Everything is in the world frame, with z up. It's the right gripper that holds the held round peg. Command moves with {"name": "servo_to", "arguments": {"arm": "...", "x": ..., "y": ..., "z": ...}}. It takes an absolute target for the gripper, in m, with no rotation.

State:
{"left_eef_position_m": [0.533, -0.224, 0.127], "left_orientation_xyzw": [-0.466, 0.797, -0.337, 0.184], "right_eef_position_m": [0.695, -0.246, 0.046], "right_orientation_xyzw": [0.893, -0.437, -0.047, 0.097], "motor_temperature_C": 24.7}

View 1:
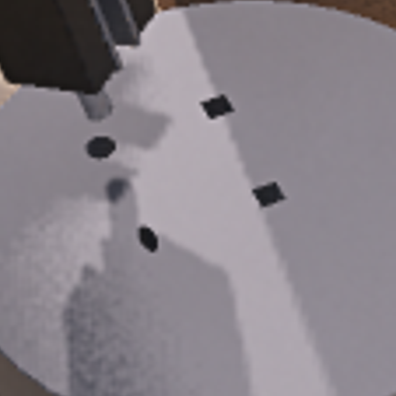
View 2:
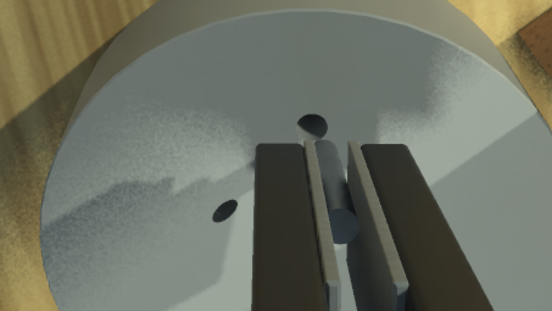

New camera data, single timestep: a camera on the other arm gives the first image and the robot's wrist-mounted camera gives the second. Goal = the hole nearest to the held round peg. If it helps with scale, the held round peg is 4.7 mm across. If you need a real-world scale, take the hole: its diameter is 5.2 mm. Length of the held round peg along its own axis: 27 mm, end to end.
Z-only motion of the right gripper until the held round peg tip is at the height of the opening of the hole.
{"name": "servo_to", "arguments": {"arm": "right", "x": 0.695, "y": -0.246, "z": 0.038}}

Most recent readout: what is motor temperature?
24.7 C
